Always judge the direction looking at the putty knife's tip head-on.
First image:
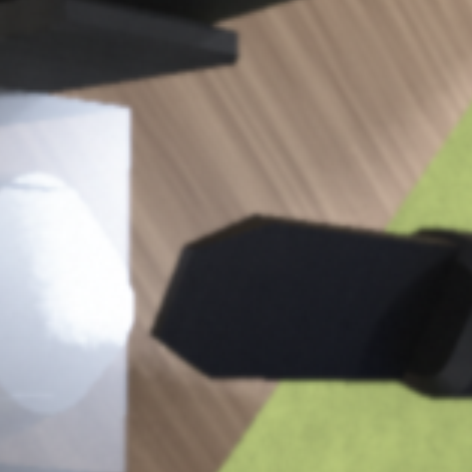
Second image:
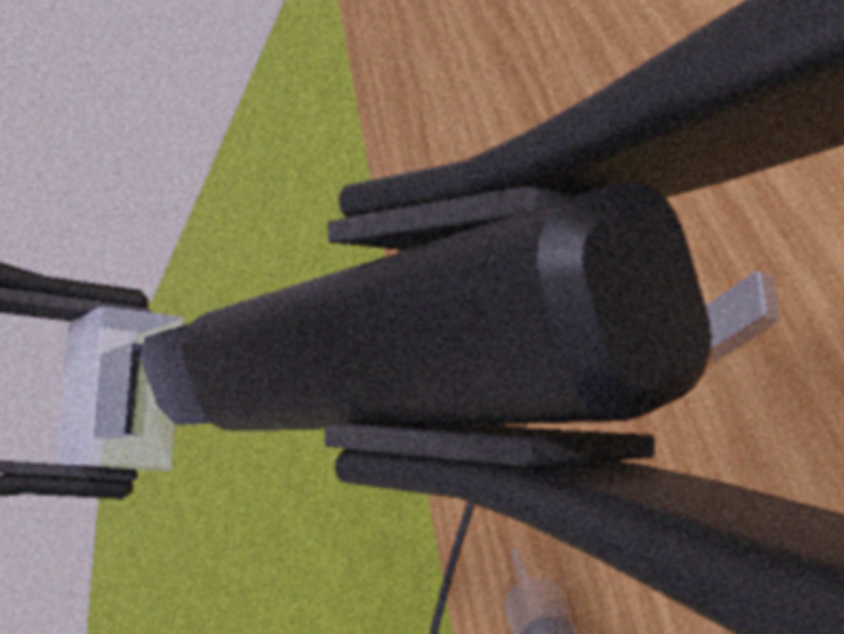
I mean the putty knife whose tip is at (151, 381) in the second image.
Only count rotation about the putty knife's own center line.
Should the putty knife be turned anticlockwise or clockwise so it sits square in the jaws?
Anticlockwise
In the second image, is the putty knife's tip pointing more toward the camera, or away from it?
Away
